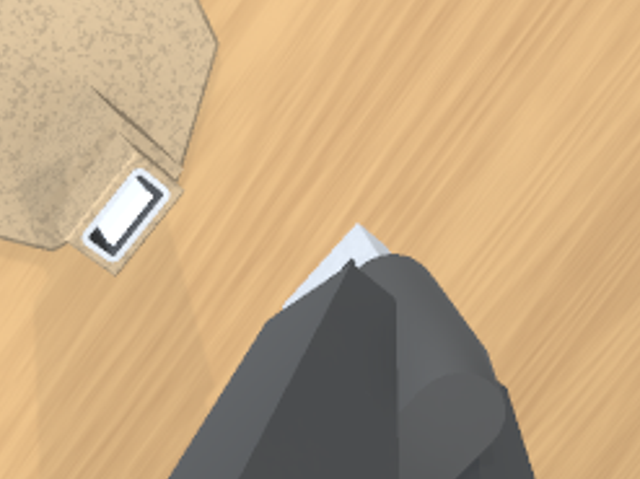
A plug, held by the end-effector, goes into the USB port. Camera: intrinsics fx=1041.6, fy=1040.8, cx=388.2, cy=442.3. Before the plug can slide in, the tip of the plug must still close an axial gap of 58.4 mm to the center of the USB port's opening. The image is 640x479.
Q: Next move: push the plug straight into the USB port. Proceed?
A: No. Tilt the plug's back end 9 deg right and 4 deg up in the image, pivoting on its tip. Shift the plug 11.1 mm left and 8.7 mm down in the image. Then slide it straight in.
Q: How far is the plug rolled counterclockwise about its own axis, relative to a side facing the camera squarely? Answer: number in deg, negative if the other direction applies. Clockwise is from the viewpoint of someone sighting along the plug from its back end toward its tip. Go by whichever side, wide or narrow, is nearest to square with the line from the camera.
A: 21
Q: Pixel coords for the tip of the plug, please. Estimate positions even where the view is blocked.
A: (333, 276)
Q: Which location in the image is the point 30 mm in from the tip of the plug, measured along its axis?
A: (413, 426)
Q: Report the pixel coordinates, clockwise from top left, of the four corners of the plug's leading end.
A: (357, 221), (387, 247), (311, 329), (280, 306)
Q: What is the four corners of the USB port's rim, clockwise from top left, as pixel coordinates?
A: (139, 173), (164, 193), (113, 257), (87, 238)
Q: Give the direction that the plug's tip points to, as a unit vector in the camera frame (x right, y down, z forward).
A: [-0.26, -0.53, 0.81]
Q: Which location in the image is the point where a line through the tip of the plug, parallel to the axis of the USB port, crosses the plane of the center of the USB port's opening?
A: (193, 150)
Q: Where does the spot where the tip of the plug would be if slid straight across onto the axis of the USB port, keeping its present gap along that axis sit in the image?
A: (237, 370)
